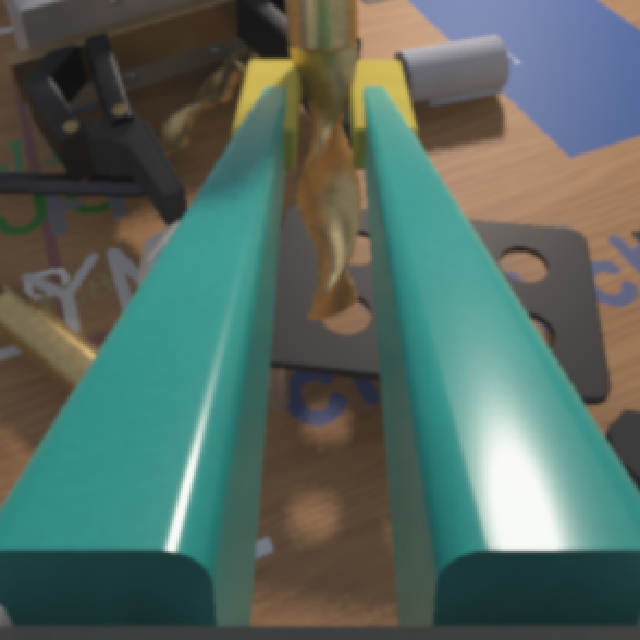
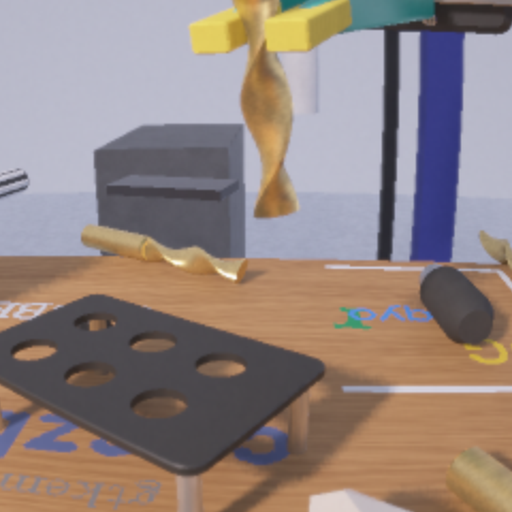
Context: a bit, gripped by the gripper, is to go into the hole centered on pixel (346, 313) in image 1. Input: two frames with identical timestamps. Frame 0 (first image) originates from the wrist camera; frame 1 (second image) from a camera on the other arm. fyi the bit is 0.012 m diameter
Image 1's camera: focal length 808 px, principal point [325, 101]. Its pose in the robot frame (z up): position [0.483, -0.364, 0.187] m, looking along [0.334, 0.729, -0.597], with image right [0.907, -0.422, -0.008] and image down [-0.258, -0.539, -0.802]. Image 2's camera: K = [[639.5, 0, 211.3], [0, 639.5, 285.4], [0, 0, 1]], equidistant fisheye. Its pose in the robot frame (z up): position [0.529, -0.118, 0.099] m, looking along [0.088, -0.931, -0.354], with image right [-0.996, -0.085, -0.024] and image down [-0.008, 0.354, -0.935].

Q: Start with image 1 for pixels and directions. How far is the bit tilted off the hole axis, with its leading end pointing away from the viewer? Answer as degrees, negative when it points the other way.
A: -15
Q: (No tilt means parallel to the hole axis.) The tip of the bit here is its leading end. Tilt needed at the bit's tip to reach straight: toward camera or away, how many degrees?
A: Away, 15°
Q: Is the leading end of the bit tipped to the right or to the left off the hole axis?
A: Right
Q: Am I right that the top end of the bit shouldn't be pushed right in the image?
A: No
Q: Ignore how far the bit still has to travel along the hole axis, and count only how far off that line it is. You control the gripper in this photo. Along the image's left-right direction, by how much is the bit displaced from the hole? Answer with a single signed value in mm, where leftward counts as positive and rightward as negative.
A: +2.8 mm
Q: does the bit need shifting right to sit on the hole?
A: yes
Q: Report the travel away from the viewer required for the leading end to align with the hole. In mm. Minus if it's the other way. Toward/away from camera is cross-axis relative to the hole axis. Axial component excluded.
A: 23.6
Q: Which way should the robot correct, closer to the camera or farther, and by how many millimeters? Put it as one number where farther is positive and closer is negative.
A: +23.6 mm
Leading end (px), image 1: [333, 306]
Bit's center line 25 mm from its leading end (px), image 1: [328, 192]
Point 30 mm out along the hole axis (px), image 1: [347, 224]
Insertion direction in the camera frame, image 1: [0.01, 0.80, 0.60]
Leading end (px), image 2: [276, 211]
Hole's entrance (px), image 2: [221, 364]
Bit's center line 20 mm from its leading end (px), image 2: [269, 136]
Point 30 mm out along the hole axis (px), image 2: [218, 241]
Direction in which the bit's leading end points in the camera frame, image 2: [0.13, 0.82, 0.56]
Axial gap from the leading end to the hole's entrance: 31.6 mm
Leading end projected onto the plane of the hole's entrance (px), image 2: [275, 329]
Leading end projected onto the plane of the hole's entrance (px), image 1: [333, 400]
